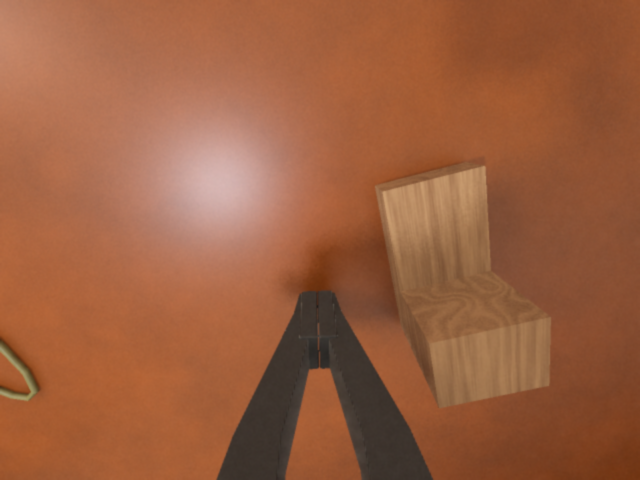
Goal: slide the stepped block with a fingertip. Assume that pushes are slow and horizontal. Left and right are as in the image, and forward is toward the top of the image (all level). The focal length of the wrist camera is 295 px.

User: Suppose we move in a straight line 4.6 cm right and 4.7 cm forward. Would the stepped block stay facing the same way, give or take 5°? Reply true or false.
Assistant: false
